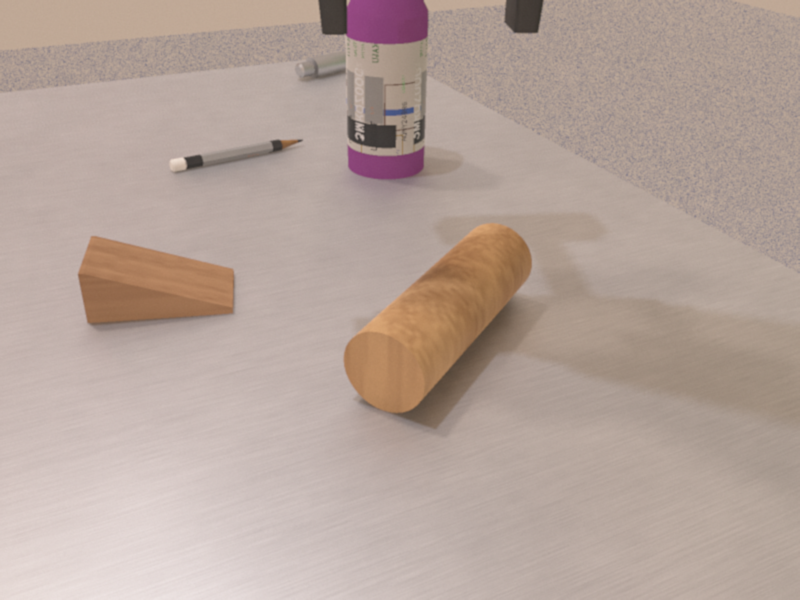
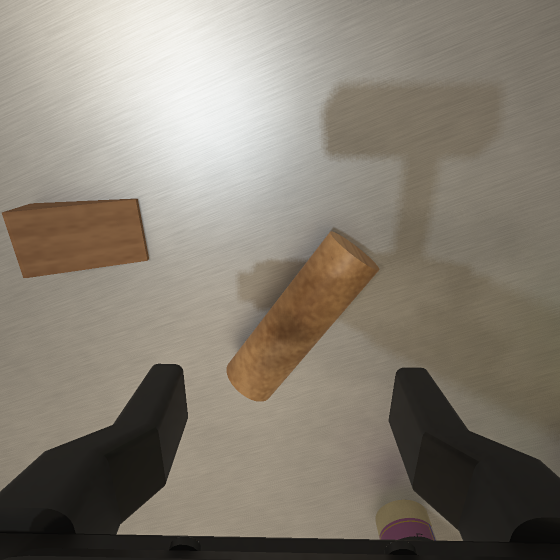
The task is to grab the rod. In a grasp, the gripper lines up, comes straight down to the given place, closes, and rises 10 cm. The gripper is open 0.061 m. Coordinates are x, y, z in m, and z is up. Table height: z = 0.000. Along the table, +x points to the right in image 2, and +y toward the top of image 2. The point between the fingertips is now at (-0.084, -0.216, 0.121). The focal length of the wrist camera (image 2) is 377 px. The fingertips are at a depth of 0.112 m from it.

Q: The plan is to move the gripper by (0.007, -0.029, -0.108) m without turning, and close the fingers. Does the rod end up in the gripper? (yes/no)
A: yes

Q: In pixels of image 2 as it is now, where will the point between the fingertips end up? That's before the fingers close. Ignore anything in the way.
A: (299, 313)

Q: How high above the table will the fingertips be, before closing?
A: 0.012 m

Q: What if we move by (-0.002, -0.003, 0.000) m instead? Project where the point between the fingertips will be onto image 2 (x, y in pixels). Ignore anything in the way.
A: (282, 405)
